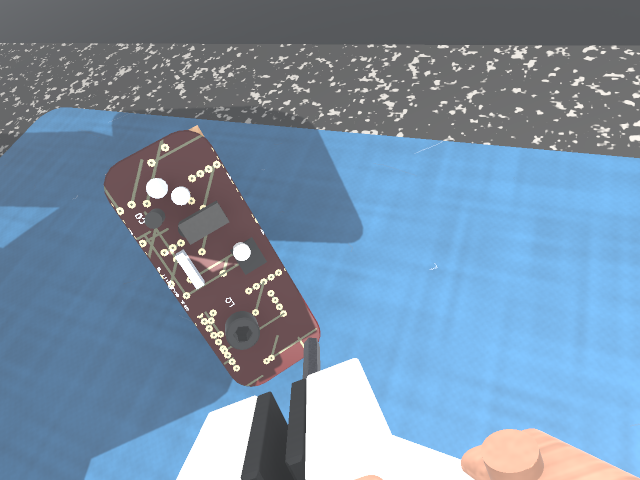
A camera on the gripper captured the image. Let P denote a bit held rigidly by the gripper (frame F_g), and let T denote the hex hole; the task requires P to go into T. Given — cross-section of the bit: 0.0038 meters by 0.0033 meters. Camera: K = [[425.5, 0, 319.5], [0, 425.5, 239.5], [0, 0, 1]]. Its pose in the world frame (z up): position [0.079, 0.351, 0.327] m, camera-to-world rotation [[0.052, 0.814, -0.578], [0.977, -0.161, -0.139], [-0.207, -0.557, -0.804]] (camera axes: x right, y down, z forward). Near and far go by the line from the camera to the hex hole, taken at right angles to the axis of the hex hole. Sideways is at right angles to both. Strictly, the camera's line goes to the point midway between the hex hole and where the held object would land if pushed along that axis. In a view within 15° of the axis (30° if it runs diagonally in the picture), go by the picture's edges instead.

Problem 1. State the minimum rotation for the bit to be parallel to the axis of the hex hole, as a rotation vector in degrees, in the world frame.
[-9, -1, 11]

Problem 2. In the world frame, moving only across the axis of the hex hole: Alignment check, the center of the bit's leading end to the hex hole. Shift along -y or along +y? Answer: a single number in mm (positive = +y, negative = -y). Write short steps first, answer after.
Move right ≈ -14.4 mm, along [-0.37, 0.92, -0.12]
Move farther from the camera ≈ -4.9 mm, along [0.61, 0.15, -0.78]
y: -14.4 × 0.92 + -4.9 × 0.15 = -14.0 mm
Answer: -14.0

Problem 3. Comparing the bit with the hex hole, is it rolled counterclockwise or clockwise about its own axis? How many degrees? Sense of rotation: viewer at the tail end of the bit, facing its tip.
6 degrees clockwise

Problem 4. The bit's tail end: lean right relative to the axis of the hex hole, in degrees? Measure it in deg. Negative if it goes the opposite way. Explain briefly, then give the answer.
Tip at [311, 343]
10 mm back along its center line: [311, 365]
If it were straight, that would be at [323, 362]
The difference has a component of 11.8 px left
At about 4.65 px/mm, that's 11.8 / 4.65 = 2.5 mm
Its tail end leans asin(2.5 / 10) = 14° that way, so its tip points right
Answer: -14

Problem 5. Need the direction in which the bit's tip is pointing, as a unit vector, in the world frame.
[-0.76, -0.11, -0.64]

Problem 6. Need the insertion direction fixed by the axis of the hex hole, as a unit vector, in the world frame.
[-0.70, -0.36, -0.62]
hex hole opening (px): [243, 334]
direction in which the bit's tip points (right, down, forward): [-0.02, -0.24, 0.97]
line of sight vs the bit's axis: 28 degrees
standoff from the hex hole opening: 10.9 mm
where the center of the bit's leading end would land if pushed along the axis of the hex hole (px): [301, 327]
